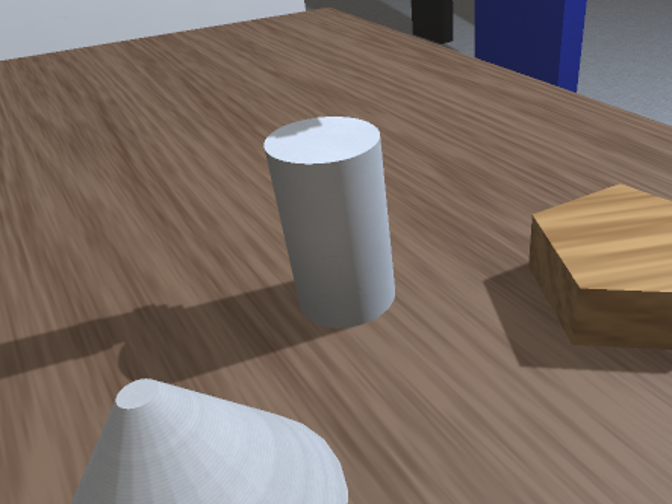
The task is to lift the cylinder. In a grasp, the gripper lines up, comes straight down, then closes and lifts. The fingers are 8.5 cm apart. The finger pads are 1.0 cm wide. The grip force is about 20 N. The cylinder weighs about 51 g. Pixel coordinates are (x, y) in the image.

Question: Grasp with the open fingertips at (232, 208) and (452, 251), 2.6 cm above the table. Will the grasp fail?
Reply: No
